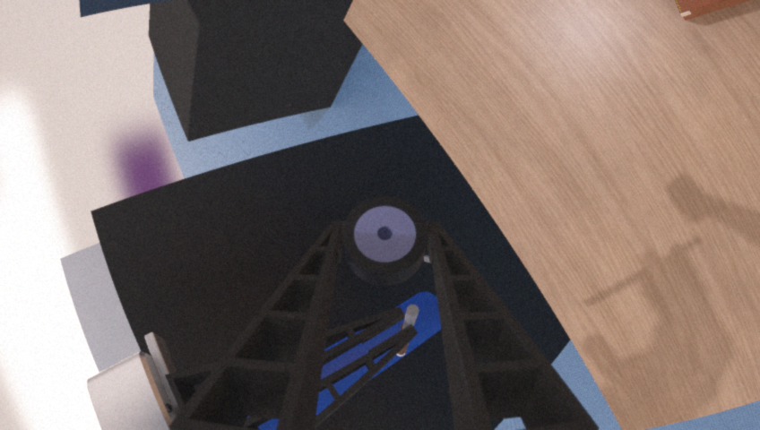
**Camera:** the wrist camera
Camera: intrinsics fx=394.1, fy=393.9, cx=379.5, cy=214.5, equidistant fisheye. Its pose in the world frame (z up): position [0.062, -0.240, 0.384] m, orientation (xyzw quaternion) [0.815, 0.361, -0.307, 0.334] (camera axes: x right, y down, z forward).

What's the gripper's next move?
Move the gripped wheel 17 mm right and 28 mm towards the camera. Then slide it straight on.
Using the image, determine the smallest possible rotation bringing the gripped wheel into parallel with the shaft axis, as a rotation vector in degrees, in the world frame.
[0, 0, 0]
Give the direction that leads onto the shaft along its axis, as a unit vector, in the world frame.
[0.14, -0.91, -0.38]
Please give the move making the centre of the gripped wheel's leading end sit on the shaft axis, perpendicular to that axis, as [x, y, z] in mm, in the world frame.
[31.5, 2.1, 6.8]
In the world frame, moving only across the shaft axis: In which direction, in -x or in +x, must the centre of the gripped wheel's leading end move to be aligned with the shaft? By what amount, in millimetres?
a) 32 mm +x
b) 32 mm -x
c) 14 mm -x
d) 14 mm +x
a
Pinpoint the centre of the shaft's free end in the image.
(412, 310)
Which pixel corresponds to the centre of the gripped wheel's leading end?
(384, 248)
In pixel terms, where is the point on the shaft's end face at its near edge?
(412, 316)
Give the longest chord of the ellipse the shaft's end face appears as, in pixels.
12 px
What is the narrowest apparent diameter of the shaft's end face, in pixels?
12 px
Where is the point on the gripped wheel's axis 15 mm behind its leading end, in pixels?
(384, 236)
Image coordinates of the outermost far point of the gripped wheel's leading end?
(389, 214)
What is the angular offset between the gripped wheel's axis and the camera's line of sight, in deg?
23°
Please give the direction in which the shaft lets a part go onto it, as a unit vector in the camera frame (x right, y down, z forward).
[0.01, 0.46, 0.89]
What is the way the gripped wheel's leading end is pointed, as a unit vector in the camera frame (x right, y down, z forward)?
[0.01, 0.46, 0.89]
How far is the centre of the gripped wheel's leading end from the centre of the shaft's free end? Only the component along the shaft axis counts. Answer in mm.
Unclear when looking along the axis: roughly 0 to 14 mm. A side view would help.
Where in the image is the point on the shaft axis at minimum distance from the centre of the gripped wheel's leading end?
(413, 307)
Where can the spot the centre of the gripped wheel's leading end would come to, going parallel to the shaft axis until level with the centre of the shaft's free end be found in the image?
(384, 253)
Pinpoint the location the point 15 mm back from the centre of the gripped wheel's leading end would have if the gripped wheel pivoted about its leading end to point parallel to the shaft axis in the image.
(384, 236)
